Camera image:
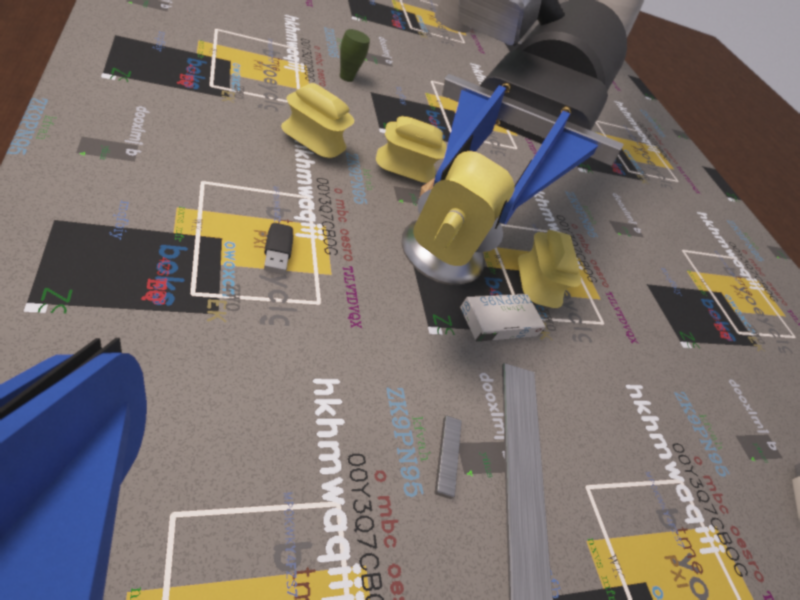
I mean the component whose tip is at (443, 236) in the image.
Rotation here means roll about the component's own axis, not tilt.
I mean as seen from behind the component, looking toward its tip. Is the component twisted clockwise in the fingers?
no

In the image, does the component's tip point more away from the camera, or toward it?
toward

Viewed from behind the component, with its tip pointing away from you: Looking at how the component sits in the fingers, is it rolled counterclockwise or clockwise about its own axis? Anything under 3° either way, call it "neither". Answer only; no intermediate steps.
counterclockwise
